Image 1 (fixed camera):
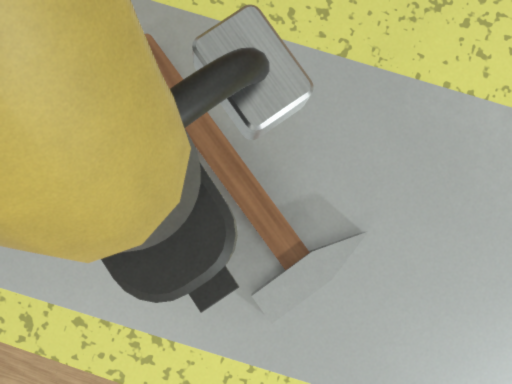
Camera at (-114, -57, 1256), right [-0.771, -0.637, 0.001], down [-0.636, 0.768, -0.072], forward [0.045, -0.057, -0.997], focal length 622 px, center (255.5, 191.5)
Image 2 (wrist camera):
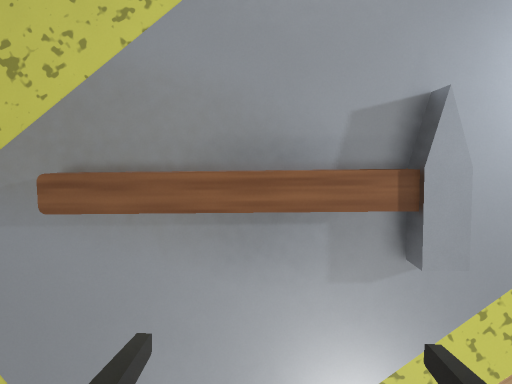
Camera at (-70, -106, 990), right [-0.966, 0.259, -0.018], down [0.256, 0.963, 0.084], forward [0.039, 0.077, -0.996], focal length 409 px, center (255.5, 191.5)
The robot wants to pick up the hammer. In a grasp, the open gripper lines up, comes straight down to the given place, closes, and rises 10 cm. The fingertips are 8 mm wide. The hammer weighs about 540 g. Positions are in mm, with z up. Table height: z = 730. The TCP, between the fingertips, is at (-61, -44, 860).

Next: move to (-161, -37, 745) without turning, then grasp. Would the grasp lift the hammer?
Yes
